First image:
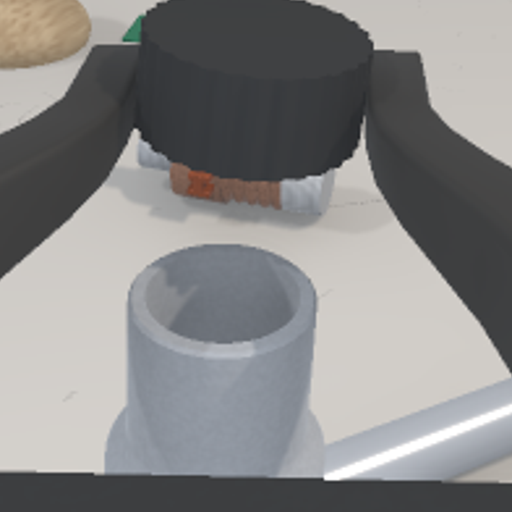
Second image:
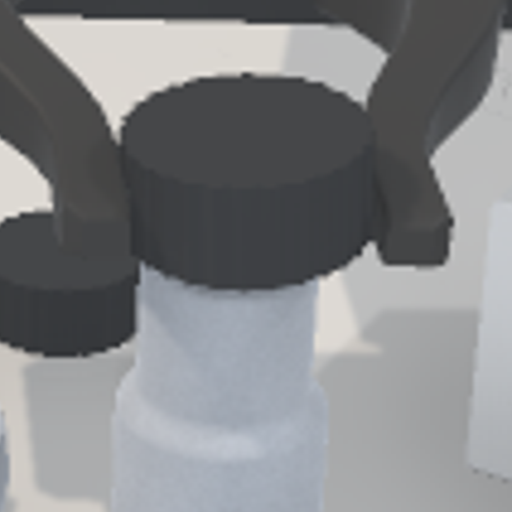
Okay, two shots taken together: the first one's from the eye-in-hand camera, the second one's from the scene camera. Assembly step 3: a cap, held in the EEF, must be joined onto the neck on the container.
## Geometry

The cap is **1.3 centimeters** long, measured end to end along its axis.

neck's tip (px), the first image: (223, 293)
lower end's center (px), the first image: (247, 125)
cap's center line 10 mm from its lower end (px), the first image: (256, 52)
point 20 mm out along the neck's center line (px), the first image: (230, 138)
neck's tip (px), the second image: (229, 254)
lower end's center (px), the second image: (246, 228)
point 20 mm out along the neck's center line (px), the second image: (237, 109)
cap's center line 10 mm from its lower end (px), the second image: (245, 151)
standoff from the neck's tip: 13.3 mm
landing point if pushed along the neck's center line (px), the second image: (241, 326)
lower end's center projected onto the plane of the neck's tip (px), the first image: (243, 216)

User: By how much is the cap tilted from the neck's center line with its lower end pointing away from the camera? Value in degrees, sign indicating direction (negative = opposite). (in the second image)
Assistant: 1

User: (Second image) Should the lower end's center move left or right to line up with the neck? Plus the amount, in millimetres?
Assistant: 1.8 mm left

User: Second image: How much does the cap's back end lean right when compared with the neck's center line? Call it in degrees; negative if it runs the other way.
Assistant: -3

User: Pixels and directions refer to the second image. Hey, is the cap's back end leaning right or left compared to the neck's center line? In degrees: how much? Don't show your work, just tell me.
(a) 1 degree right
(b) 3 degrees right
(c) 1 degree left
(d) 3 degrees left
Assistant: d

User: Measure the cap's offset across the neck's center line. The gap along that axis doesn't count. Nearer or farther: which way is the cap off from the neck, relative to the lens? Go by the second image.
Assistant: Nearer

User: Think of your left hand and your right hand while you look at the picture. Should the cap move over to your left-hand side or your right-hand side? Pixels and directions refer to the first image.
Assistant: It should move over to the left-hand side.

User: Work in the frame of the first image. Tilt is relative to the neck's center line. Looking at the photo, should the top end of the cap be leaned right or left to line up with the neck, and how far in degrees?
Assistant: Left, 3°
